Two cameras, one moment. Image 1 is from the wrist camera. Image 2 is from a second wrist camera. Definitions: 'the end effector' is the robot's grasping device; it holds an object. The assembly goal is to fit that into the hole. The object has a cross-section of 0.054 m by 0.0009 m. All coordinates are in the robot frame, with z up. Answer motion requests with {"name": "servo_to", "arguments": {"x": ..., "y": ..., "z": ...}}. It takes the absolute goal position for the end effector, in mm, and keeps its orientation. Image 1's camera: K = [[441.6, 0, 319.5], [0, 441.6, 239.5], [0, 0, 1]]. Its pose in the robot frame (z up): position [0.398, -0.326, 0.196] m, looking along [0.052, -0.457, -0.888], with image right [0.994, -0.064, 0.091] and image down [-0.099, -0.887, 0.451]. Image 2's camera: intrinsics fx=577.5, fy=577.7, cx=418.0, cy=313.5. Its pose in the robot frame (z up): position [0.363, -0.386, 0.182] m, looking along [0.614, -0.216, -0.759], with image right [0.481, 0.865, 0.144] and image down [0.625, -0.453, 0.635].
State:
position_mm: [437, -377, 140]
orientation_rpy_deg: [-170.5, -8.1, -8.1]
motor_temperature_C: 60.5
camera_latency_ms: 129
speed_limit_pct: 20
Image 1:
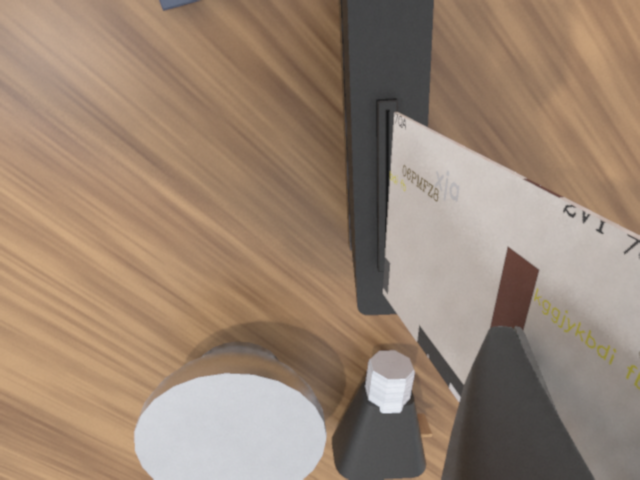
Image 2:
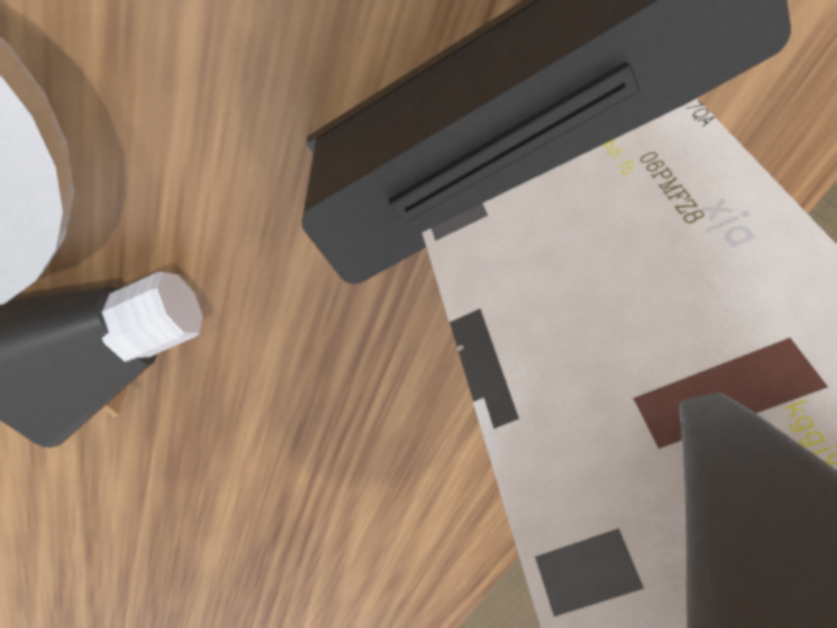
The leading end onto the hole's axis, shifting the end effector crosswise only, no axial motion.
{"name": "servo_to", "arguments": {"x": 439, "y": -381, "z": 140}}

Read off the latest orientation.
[-170.5, -8.1, -8.1]

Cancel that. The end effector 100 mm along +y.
{"name": "servo_to", "arguments": {"x": 437, "y": -277, "z": 140}}
